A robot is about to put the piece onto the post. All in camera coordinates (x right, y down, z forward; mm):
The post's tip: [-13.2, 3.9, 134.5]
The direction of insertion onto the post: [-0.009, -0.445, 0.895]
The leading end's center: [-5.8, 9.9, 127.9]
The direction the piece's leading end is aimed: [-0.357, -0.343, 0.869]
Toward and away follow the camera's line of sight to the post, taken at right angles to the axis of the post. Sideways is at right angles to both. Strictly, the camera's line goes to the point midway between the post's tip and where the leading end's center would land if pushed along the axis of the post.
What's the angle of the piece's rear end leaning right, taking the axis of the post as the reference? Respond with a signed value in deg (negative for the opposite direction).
20
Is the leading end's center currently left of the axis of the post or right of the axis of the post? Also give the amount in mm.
Right, 7.5 mm
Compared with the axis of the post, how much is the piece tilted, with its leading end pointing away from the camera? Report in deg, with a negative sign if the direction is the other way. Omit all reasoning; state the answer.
8
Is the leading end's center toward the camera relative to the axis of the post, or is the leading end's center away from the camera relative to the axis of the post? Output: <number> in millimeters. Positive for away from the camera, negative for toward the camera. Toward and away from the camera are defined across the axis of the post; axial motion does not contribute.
1.4
